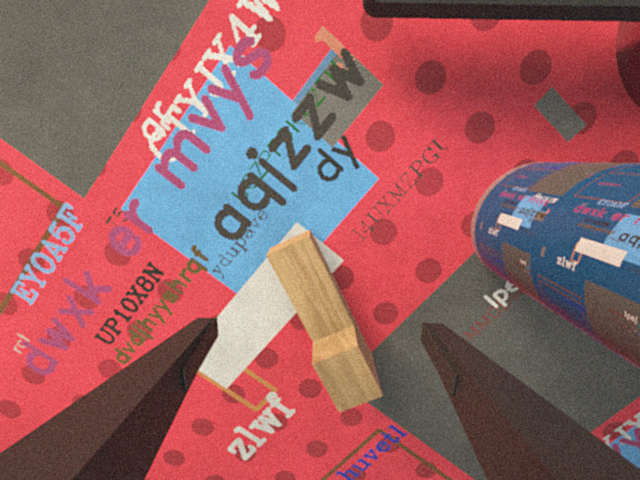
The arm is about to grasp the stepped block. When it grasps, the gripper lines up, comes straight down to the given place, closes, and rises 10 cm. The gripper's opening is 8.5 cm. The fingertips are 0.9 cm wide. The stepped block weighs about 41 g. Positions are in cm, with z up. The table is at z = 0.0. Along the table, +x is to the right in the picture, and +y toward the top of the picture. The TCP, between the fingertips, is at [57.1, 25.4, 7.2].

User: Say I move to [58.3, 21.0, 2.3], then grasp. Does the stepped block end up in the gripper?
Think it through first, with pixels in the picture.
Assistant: Open fingertips: [270, 346] and [409, 350]
Their height above the table: 2.3 cm
Way in: clear.
The fingers overlap it by 1.5 cm from their tips.
Width at the pads: 3.3 cm
Once gripped, the pads press on it about 15° from head-on.
Weight: about 41 g
Center of mass: [331, 328], 1.0 cm horizontally from the middle of where it's gripped
The pads can hold that.
Answer: Yes

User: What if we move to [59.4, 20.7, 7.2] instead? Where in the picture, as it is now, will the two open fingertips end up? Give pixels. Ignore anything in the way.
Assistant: [277, 416] and [461, 420]

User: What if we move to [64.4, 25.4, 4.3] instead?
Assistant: [381, 296] and [548, 300]
